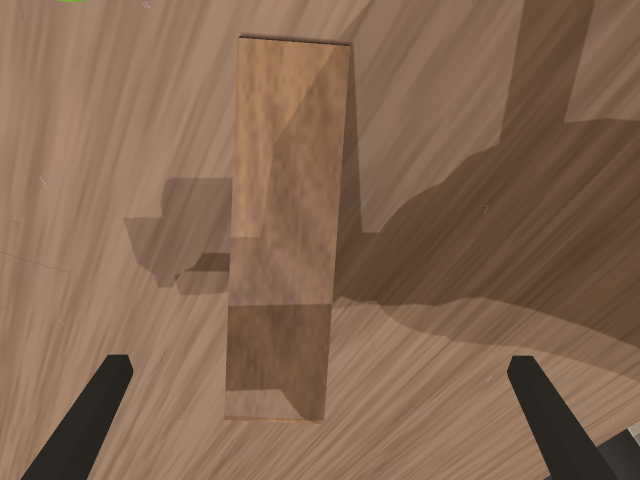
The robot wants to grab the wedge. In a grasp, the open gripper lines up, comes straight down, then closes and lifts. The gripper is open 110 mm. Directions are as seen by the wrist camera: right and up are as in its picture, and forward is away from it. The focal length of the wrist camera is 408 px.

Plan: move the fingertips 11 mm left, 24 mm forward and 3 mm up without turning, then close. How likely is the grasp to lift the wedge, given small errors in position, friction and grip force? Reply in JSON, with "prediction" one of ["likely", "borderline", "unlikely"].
{"prediction": "borderline"}
